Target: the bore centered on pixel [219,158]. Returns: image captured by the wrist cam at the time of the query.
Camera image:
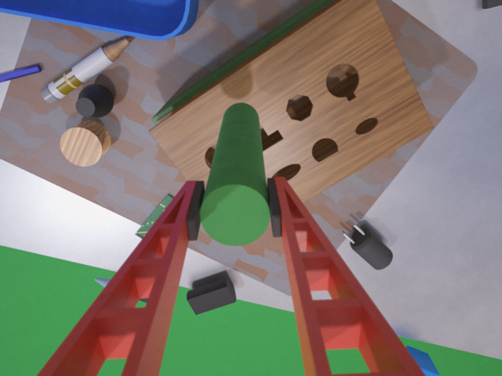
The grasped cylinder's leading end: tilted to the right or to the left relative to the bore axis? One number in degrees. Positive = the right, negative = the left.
1

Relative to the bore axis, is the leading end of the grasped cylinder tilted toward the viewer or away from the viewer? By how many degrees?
0°

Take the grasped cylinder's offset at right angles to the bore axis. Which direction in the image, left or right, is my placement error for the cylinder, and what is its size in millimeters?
Right, 10.4 mm

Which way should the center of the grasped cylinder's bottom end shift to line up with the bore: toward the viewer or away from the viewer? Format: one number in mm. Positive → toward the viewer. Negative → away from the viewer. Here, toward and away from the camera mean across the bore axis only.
-36.7

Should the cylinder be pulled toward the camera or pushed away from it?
pushed

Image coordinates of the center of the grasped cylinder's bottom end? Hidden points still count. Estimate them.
(241, 120)

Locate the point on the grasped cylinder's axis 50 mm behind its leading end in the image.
(239, 150)

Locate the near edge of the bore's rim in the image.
(221, 143)

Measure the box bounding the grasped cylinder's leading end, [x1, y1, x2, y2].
[222, 102, 259, 138]

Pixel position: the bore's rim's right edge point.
(234, 159)

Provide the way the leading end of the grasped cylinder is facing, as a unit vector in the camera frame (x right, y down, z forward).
[-0.01, -0.41, 0.91]

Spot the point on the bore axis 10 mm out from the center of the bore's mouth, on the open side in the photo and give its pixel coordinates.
(218, 163)

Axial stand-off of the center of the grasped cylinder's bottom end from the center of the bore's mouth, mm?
38.4 mm

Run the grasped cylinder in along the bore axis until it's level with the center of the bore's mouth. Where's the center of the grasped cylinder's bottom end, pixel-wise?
(241, 105)

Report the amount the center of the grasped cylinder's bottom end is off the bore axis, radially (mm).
38.1 mm
